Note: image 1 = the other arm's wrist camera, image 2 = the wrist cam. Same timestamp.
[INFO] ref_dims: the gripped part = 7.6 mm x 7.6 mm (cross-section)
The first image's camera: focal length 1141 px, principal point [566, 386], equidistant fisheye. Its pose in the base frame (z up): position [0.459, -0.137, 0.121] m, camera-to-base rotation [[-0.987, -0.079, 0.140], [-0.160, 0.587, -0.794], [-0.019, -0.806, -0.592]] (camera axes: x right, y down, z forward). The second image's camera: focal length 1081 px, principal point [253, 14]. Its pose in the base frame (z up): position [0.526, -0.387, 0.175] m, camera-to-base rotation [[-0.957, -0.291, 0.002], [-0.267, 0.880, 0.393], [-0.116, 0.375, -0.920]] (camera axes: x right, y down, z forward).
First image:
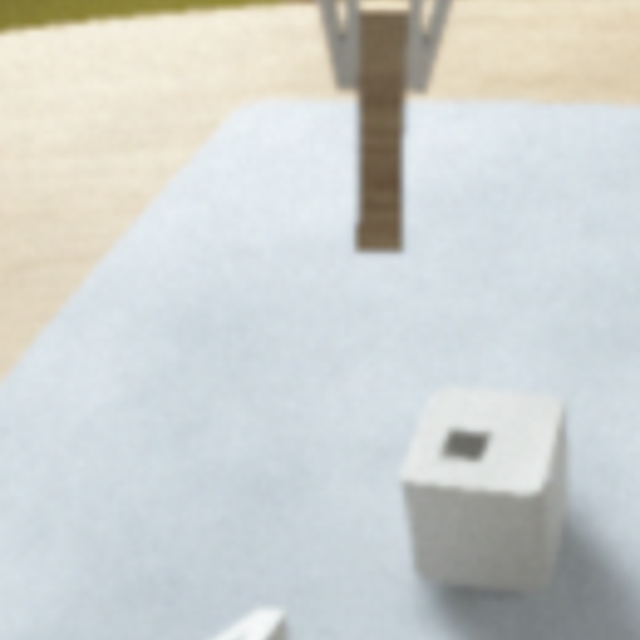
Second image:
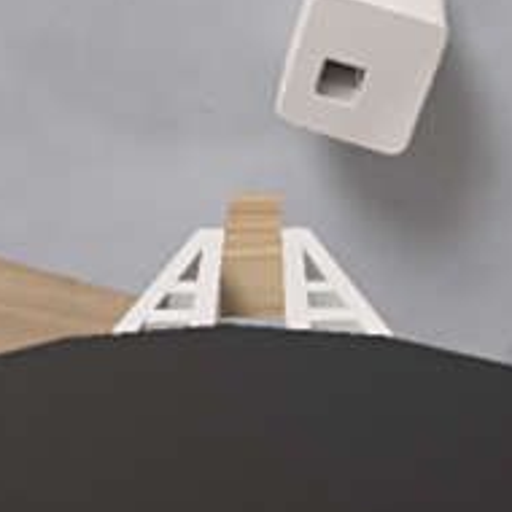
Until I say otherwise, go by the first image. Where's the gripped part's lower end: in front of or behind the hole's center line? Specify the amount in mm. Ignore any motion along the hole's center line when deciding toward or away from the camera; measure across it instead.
2.4 mm in front
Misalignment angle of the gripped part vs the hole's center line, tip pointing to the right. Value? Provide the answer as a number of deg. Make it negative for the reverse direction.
-6.6
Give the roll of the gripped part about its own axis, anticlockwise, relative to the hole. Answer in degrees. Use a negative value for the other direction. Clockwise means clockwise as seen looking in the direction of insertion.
+17.6
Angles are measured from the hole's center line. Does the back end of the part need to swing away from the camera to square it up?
No
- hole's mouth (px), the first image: [465, 445]
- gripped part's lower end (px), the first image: [379, 249]
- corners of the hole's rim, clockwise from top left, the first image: [450, 429], [491, 433], [482, 461], [439, 457]
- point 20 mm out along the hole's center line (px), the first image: [457, 357]
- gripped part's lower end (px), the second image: [255, 218]
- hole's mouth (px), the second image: [339, 82]
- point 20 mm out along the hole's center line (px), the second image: [335, 131]
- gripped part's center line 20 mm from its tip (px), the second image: [254, 249]
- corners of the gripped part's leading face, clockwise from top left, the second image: [230, 194], [279, 194], [280, 242], [231, 243]
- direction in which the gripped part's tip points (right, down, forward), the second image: [0.01, -0.03, 1.00]
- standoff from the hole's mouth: 44.5 mm
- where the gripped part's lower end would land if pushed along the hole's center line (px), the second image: [281, 93]
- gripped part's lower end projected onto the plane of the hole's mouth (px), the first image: [406, 460]
